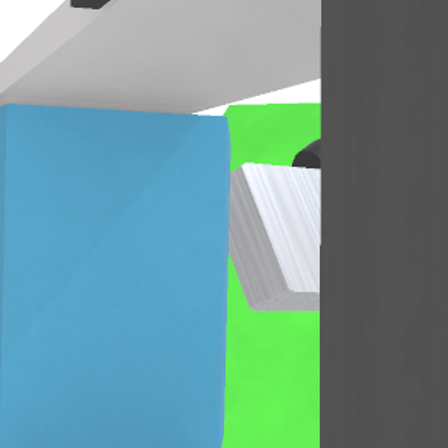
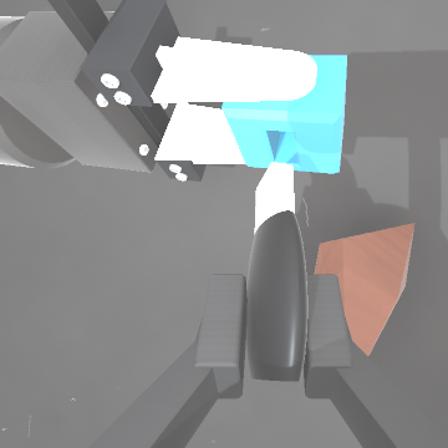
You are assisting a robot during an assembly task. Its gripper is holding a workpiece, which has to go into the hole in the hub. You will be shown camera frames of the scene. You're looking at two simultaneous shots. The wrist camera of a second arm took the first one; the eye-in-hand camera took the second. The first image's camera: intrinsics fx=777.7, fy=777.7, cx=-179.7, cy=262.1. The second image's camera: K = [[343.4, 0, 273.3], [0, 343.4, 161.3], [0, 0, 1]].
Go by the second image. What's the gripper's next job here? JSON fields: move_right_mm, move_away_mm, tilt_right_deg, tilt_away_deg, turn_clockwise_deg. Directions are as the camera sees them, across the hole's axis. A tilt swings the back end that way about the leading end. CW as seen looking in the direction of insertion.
{"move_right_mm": 1.4, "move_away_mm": 7.9, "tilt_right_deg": -10, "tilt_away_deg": 2, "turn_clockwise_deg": -25}

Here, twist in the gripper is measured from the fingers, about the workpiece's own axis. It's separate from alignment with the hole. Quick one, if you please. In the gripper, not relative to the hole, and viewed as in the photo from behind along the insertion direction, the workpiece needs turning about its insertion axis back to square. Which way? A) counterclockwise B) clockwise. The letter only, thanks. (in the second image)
A

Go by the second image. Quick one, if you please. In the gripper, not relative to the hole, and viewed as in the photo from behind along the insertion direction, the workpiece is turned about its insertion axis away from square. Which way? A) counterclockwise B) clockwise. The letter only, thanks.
B

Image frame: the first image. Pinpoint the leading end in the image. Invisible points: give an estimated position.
(244, 235)

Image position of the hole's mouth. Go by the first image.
(141, 293)

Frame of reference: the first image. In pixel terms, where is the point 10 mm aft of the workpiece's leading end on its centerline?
(297, 238)

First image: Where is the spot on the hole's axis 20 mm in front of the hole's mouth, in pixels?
(274, 294)

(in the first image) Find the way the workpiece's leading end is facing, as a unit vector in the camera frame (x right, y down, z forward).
[-0.94, -0.02, -0.35]

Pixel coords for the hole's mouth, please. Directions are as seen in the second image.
(282, 150)

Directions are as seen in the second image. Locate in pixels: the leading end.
(273, 176)

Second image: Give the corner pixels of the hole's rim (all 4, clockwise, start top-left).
(265, 131), (292, 133), (298, 165), (274, 164)

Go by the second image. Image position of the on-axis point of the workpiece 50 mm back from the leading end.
(273, 351)

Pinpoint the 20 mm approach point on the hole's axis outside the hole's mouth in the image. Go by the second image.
(273, 199)

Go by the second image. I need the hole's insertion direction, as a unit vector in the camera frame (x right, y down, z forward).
[0.17, -0.86, 0.48]

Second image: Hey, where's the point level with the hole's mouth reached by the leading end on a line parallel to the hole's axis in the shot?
(281, 137)

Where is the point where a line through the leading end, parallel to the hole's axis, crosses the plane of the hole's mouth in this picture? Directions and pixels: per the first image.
(141, 233)
